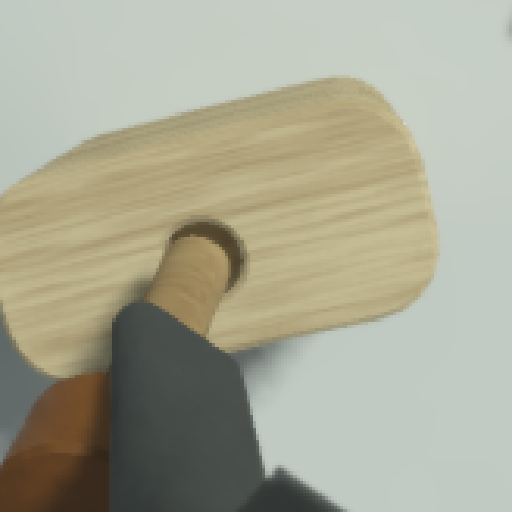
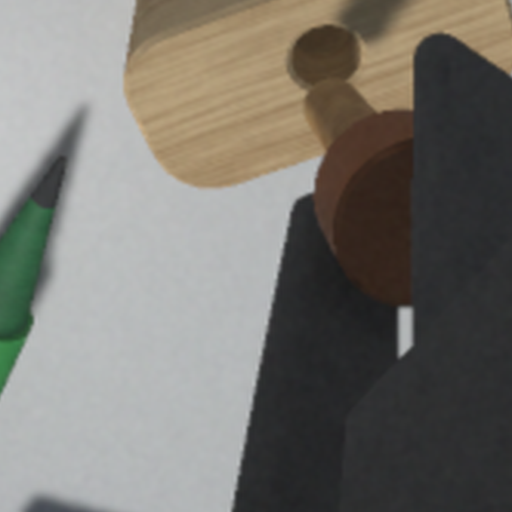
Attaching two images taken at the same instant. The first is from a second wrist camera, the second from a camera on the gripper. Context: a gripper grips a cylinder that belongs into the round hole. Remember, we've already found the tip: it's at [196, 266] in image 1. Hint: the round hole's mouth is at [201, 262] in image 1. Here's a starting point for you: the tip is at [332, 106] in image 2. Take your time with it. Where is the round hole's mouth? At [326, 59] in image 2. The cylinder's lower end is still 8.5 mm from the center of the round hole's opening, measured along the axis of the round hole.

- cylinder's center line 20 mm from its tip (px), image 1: [146, 382]
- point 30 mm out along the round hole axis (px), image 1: [163, 348]
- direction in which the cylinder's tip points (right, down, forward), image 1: [0.26, -0.59, 0.76]
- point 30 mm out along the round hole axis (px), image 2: [358, 206]
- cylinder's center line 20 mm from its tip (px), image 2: [371, 158]
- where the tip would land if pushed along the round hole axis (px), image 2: [324, 71]
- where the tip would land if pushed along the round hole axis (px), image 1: [205, 248]

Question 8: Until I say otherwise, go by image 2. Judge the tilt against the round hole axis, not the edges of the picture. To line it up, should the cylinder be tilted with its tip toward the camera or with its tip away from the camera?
Tilt it 14.5° with its tip toward the camera.

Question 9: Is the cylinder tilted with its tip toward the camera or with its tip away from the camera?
It's tilted 14.5° with its tip away from the camera.

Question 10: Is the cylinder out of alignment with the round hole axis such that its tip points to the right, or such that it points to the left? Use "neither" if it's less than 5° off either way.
left

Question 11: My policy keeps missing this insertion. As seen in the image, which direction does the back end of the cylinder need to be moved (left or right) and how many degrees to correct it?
Left, 7.7 degrees

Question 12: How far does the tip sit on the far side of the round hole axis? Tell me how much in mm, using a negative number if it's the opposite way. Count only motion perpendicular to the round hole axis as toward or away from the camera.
2

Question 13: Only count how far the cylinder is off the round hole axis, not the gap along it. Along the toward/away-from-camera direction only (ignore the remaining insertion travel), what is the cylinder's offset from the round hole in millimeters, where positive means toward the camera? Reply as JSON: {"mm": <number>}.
{"mm": -2}

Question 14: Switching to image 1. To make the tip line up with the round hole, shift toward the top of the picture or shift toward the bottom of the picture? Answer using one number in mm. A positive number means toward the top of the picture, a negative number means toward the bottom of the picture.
-2

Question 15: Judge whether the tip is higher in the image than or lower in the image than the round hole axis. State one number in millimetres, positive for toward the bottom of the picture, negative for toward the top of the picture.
-2
